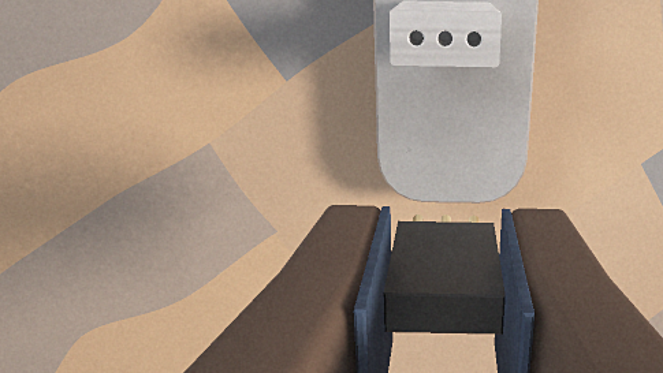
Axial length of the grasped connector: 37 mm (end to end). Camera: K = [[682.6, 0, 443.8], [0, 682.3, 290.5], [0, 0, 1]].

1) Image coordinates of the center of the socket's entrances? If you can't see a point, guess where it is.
(445, 38)
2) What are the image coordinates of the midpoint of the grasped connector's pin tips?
(445, 220)
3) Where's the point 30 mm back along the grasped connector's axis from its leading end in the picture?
(444, 293)
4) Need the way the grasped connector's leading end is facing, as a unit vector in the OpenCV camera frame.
[0.01, -0.44, 0.90]
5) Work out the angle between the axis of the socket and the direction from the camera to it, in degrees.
5.3°
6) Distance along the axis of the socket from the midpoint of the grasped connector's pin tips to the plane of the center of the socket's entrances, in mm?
Unclear when looking along the axis: roughly 3 to 17 mm. A side view would settle it.
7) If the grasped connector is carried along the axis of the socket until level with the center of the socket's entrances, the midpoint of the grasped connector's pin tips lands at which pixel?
(446, 204)
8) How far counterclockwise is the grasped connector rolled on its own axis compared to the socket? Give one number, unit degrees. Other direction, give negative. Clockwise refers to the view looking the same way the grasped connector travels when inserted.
0.0
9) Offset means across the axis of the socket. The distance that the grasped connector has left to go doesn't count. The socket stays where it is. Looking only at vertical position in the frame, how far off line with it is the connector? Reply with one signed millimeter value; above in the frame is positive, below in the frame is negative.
-30 mm
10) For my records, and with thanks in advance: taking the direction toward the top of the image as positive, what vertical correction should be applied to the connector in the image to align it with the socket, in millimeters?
+30 mm
